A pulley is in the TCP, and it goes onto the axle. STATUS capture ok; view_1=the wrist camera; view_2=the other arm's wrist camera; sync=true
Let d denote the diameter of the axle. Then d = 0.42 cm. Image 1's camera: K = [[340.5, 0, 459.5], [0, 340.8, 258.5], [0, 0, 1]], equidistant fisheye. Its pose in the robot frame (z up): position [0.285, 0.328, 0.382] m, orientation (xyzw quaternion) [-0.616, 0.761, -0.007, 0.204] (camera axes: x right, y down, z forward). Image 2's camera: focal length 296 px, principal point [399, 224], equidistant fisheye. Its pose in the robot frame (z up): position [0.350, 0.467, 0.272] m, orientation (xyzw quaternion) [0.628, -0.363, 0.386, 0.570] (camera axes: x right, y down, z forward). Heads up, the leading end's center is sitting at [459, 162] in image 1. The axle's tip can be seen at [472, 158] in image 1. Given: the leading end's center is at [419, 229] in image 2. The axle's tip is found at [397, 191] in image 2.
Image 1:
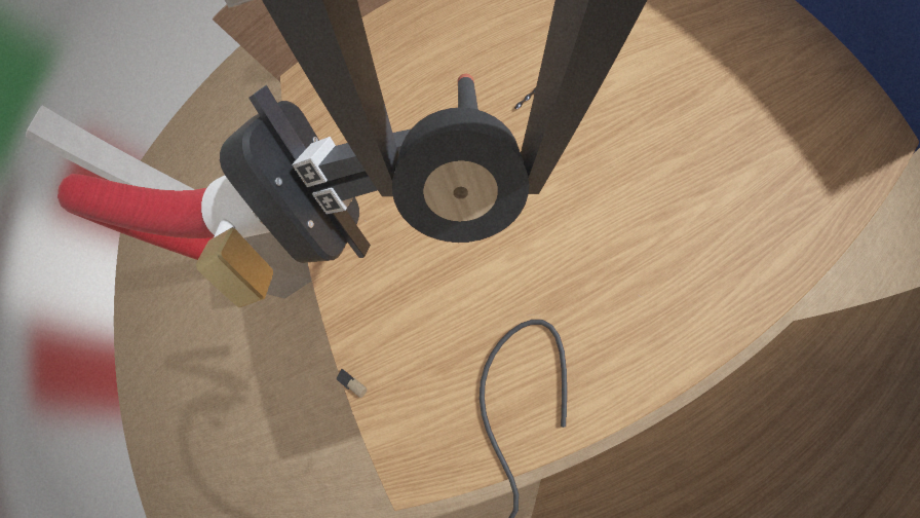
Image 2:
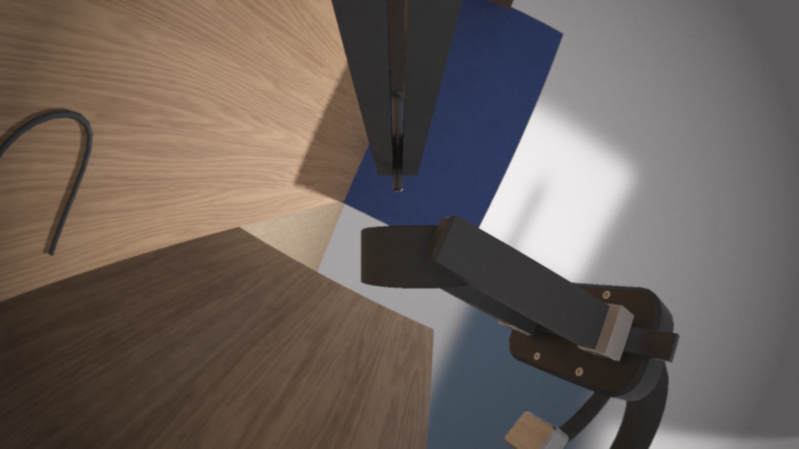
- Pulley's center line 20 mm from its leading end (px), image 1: [460, 192]
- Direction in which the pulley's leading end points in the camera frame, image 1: [-0.02, -0.72, 0.69]
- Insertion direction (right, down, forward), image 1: [-0.01, -0.72, 0.69]
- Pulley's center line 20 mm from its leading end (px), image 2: [419, 279]
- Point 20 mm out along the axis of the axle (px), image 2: [397, 239]
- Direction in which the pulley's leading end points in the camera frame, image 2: [0.00, -1.00, 0.08]
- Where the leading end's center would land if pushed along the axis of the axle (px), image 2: [419, 189]
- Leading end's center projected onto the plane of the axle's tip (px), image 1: [459, 144]

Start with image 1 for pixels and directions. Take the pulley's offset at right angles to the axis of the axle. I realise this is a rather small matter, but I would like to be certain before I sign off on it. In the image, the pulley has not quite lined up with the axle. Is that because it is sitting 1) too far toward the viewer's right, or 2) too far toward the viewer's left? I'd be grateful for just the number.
2

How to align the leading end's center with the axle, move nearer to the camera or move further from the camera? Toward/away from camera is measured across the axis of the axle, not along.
Further
